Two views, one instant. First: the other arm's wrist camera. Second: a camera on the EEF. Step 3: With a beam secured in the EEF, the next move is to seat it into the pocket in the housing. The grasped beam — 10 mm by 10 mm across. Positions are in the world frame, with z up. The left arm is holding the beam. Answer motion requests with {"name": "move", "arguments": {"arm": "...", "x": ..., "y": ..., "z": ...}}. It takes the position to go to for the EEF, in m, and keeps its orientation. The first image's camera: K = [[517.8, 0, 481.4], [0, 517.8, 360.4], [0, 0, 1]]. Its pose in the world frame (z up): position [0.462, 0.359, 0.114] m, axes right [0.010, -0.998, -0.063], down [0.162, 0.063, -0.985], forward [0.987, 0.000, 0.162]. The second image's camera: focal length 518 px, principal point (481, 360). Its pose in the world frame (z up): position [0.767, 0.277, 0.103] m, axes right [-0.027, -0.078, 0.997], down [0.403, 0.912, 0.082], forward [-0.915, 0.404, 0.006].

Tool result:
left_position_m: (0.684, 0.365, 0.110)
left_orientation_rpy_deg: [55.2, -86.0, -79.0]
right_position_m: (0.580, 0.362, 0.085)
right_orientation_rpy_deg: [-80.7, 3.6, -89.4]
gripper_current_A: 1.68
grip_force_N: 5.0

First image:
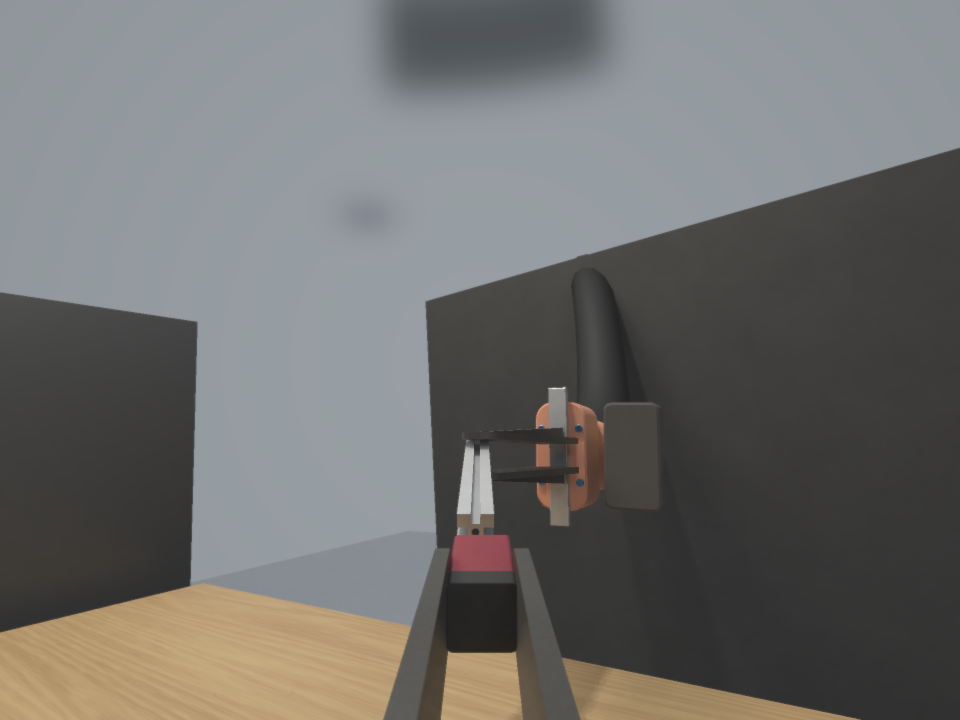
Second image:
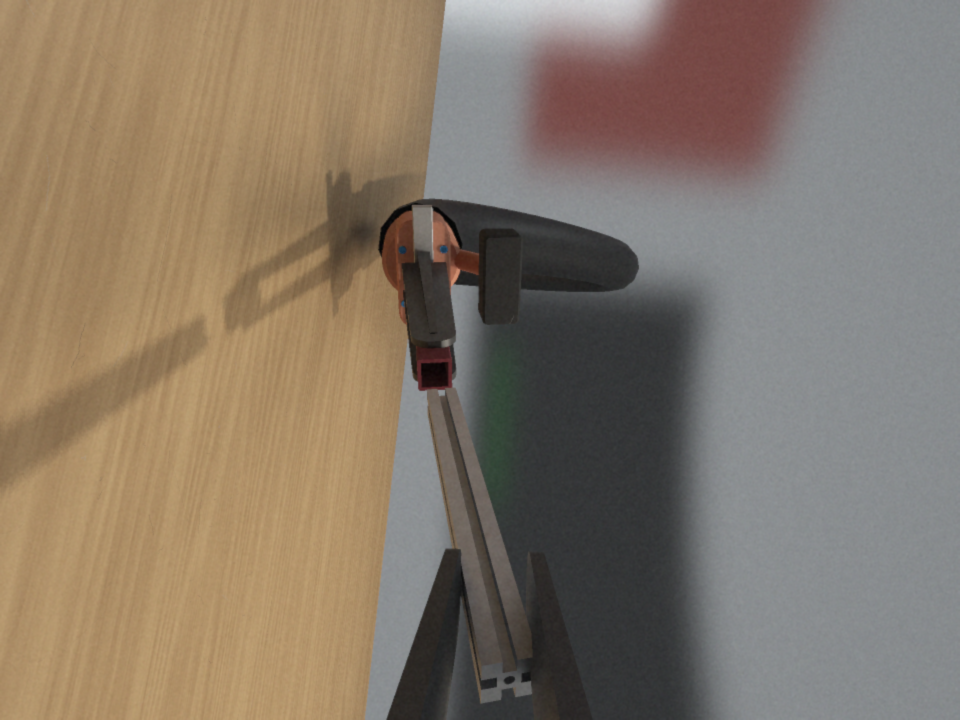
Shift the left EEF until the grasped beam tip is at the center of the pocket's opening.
{"name": "move", "arguments": {"arm": "left", "x": 0.667, "y": 0.363, "z": 0.106}}

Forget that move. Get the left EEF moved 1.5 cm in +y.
{"name": "move", "arguments": {"arm": "left", "x": 0.684, "y": 0.380, "z": 0.110}}
